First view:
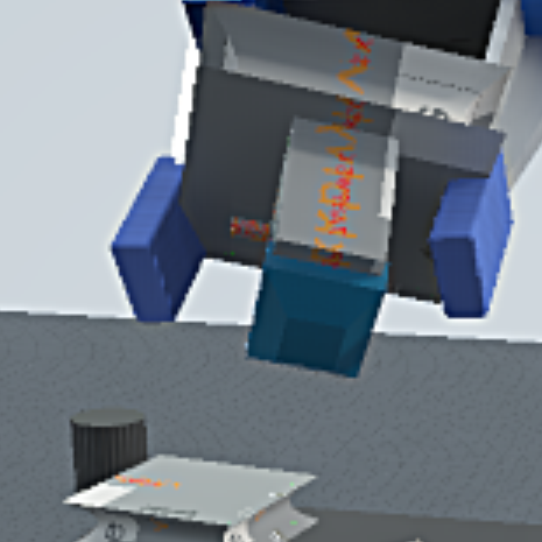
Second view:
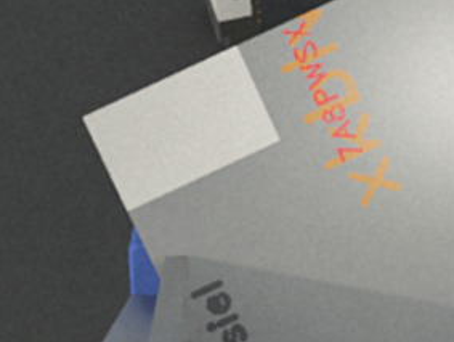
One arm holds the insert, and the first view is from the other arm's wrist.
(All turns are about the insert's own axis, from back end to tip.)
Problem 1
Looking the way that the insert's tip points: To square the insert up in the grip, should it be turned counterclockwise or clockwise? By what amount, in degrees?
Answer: clockwise, 25 degrees

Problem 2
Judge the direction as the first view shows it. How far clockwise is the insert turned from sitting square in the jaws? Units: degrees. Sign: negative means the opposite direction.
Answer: 25

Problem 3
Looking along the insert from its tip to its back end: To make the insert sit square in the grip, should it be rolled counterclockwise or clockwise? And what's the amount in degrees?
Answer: counterclockwise, 25 degrees

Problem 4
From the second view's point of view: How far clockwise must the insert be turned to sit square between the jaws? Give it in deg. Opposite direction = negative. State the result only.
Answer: 25
